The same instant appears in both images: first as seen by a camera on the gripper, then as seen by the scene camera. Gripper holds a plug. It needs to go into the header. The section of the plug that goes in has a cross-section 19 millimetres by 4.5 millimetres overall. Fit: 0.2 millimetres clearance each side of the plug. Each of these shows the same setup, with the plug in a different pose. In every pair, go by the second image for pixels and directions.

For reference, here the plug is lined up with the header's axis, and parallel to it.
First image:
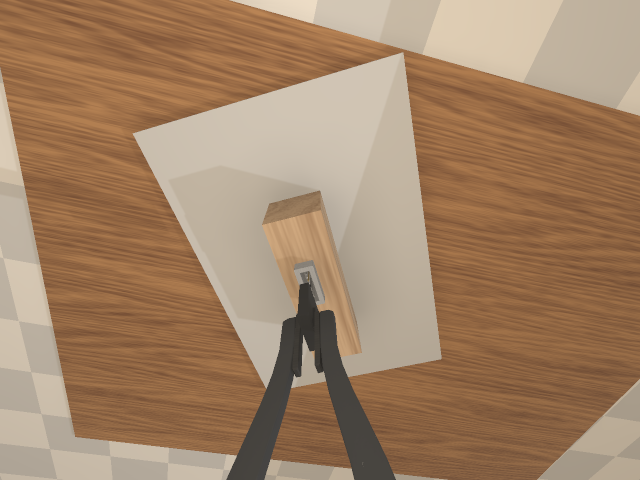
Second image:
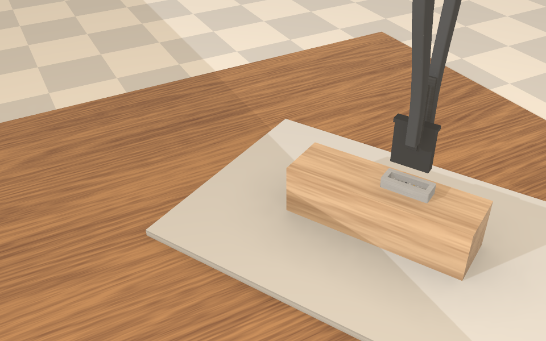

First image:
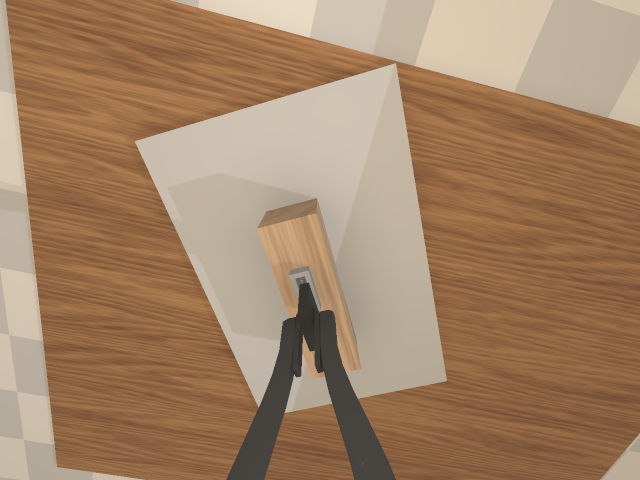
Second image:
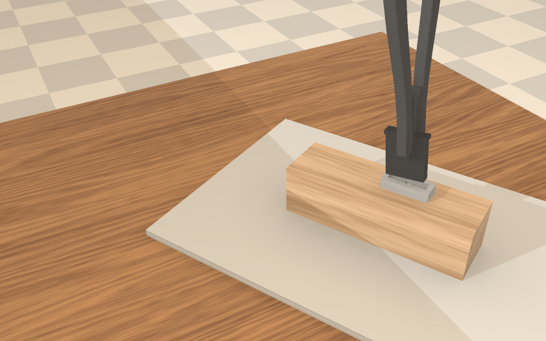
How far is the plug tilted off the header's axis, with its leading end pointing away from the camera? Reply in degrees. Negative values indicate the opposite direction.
-2.6

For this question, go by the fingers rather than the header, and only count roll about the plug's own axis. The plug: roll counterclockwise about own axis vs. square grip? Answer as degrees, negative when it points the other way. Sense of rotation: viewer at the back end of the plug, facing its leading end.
0.0

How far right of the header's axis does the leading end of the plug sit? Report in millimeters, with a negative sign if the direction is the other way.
-1.4

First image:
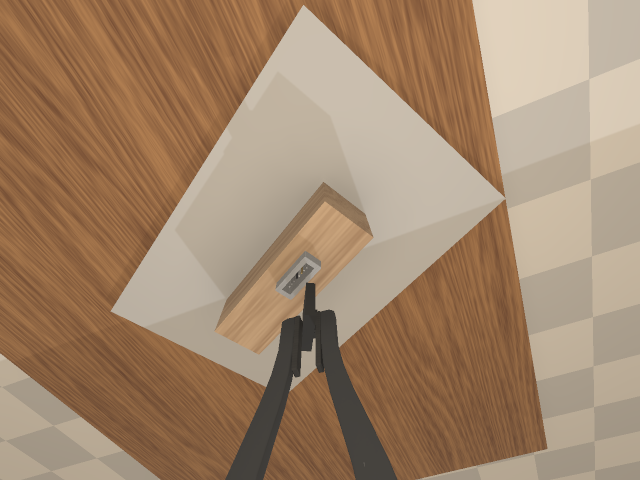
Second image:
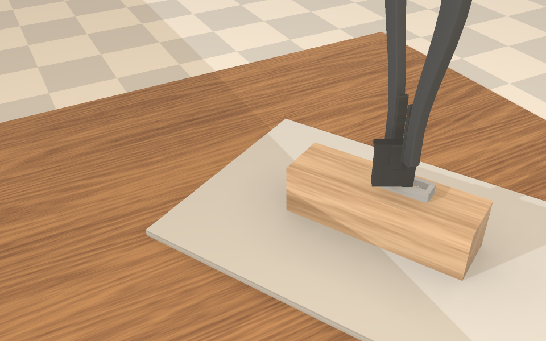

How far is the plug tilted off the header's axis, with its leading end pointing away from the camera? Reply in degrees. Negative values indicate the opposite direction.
0.0

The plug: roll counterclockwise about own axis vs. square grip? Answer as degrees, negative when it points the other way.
-21.5

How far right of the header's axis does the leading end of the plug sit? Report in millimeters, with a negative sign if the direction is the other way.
-7.4

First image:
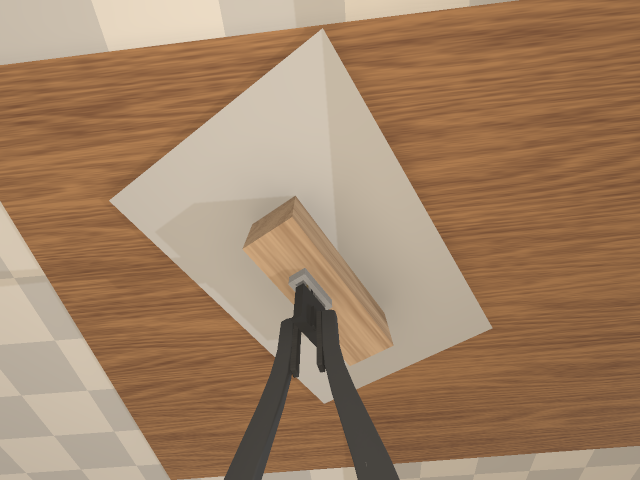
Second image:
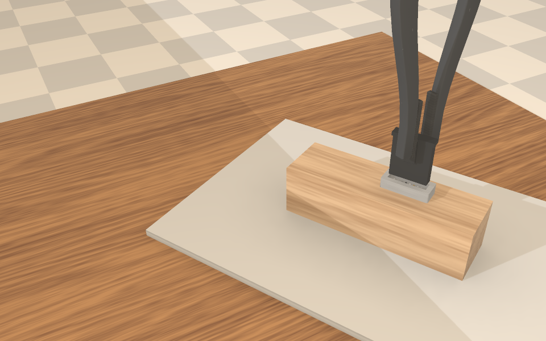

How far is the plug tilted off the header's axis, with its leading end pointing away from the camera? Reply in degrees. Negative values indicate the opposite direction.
-0.2

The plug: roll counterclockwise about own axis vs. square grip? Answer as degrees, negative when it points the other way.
19.2

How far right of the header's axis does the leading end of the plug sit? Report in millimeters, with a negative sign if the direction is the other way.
0.1

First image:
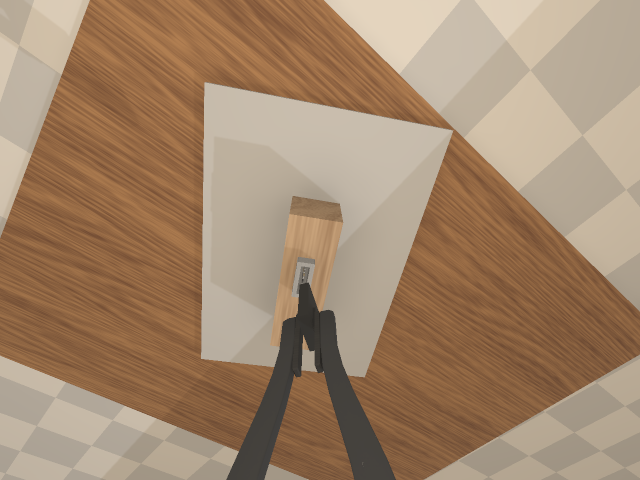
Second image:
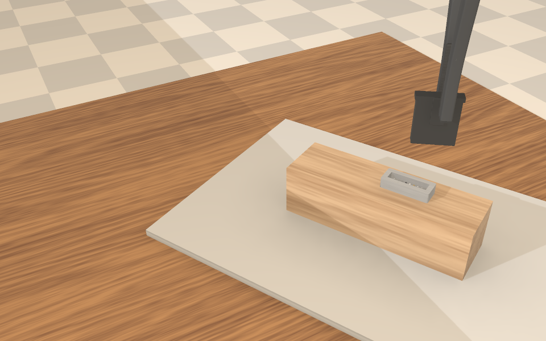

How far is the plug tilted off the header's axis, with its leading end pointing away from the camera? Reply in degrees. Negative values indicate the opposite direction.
0.0

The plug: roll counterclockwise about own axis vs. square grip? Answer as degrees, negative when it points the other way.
0.0

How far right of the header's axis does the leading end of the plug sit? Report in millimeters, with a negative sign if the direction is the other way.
7.8
